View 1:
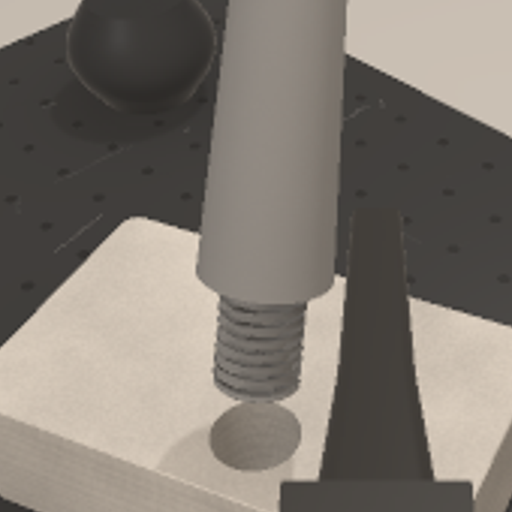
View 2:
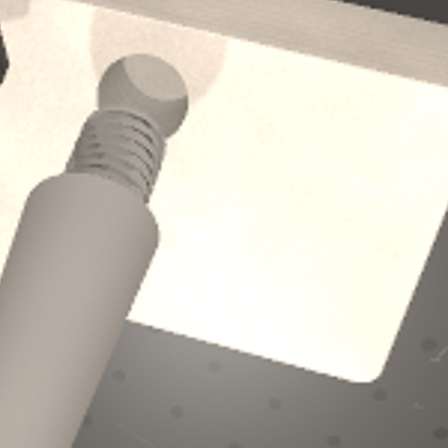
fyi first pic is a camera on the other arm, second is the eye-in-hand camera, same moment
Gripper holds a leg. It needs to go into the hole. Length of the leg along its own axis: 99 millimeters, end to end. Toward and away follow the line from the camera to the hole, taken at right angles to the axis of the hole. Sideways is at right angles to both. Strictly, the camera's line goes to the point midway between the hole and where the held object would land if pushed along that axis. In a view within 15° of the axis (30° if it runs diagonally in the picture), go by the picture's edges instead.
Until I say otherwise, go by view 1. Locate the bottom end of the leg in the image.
(256, 383)
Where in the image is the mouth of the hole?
(255, 435)
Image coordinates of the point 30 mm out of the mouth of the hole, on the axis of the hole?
(241, 317)
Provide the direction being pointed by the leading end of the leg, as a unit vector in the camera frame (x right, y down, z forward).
[-0.12, 0.90, 0.41]
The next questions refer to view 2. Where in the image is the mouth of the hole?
(142, 100)
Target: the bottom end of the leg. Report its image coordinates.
(125, 137)
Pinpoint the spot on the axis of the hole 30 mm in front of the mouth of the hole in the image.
(102, 170)
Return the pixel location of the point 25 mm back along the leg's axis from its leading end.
(85, 239)
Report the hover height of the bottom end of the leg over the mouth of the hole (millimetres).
11.9
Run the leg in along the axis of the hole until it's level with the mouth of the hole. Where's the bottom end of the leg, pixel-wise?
(139, 111)
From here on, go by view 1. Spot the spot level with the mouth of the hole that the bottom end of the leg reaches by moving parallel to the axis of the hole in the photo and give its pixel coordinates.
(261, 427)
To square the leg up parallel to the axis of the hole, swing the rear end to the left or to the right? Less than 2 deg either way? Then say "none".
left
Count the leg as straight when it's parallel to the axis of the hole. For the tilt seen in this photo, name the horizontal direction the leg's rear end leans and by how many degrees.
Right, 9.8°
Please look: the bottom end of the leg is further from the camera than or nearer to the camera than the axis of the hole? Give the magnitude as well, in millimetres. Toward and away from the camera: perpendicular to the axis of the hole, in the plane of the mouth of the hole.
1.8 mm further
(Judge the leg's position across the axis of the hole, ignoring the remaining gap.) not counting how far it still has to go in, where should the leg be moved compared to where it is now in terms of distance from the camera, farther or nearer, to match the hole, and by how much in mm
nearer, 1.8 mm
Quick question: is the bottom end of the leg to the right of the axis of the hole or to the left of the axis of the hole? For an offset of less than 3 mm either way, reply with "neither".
neither
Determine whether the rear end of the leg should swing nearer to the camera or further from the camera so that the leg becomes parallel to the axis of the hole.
nearer
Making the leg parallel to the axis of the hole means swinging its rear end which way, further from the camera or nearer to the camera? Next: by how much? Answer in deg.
16.4 deg nearer
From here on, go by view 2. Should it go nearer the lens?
Yes
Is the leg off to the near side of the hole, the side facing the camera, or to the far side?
far
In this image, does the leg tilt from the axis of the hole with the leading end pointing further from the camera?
no
